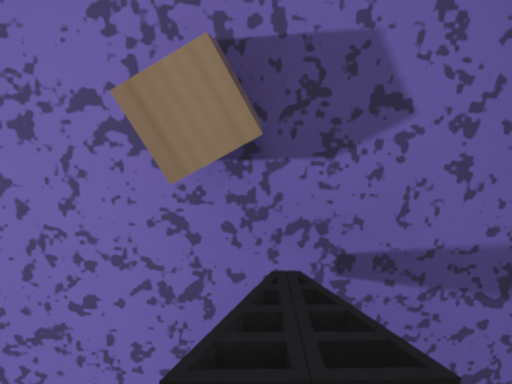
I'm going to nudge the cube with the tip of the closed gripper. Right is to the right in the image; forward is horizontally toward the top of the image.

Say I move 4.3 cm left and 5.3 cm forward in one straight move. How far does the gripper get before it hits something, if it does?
About 3.7 cm

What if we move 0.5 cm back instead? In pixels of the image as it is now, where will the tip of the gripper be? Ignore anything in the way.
(285, 297)

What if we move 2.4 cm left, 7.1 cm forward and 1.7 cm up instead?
(181, 14)
